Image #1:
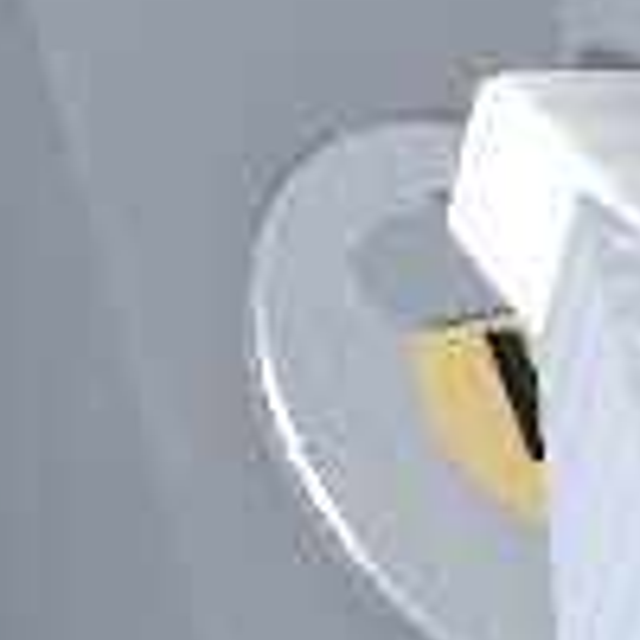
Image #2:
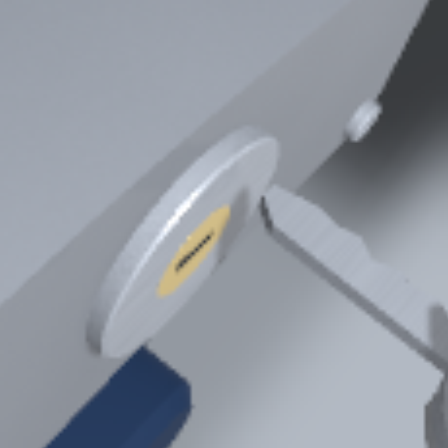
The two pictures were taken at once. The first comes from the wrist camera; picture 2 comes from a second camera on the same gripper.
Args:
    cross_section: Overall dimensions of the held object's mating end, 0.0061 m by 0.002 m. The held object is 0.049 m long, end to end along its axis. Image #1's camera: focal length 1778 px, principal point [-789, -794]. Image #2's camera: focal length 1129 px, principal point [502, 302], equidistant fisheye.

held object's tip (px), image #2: [266, 195]
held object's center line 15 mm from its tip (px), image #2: [380, 285]
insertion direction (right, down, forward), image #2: [-0.79, -0.61, -0.02]
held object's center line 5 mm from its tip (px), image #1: [417, 261]
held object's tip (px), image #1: [372, 274]
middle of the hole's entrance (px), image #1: [525, 394]
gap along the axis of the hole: 3.2 mm
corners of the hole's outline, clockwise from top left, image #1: [481, 329], [519, 329], [570, 461], [531, 461]
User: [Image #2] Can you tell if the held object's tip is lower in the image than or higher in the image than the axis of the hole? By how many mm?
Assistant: 9.2 mm higher
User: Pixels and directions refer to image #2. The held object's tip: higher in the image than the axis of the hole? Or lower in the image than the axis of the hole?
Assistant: higher
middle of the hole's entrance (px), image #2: [194, 251]
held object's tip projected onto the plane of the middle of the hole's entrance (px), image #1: [345, 282]
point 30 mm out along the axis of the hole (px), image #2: [416, 428]
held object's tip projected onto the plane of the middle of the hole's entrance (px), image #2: [242, 176]
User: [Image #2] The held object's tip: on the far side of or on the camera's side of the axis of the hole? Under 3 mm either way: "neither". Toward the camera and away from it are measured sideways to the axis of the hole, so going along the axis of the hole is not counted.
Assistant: camera's side
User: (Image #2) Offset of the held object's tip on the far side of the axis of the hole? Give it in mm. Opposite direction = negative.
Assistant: -3.7
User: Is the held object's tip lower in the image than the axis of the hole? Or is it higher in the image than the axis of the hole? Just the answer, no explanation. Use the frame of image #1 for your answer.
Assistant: higher
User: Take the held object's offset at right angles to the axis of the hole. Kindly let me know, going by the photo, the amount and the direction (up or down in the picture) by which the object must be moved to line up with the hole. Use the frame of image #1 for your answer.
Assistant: Down, 6.9 mm
